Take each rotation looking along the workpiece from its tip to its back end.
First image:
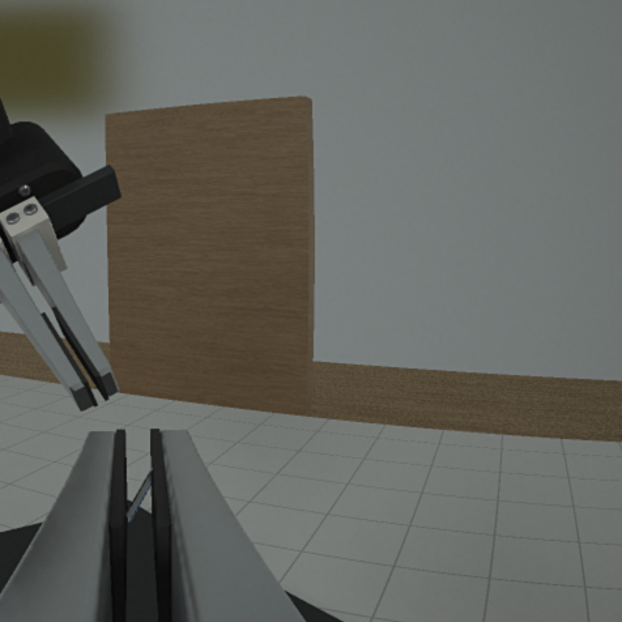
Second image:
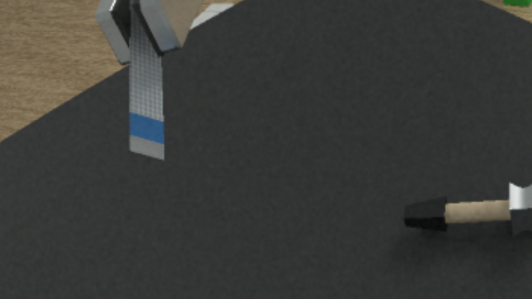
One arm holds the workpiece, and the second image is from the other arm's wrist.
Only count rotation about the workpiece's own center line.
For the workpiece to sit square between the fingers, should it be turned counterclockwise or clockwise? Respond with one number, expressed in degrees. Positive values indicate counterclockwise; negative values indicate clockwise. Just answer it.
-30
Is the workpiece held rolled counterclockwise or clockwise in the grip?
counterclockwise
